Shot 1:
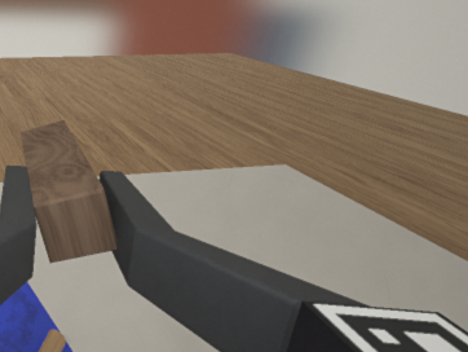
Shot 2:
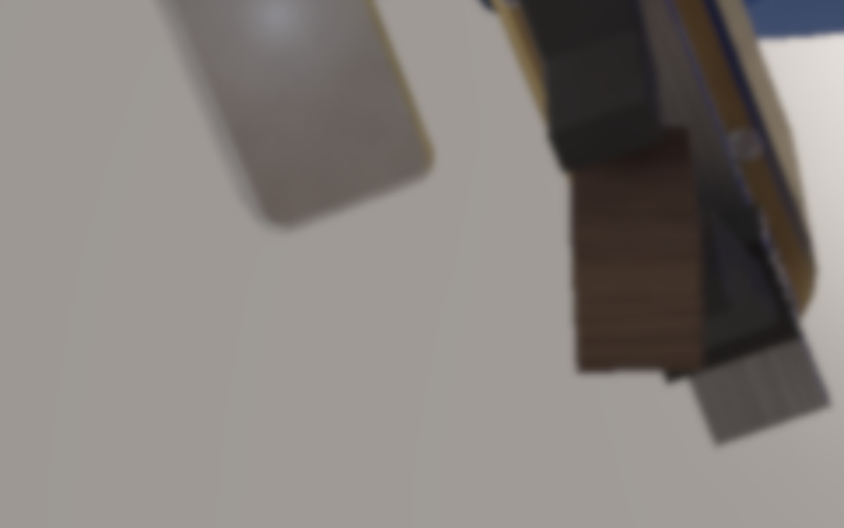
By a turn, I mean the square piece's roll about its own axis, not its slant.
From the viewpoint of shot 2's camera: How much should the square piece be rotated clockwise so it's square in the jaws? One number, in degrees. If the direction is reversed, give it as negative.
-19
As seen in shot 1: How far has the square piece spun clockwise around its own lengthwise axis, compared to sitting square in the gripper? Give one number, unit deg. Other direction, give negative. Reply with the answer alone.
-19
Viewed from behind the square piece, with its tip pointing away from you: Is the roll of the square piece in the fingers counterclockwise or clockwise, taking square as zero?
counterclockwise
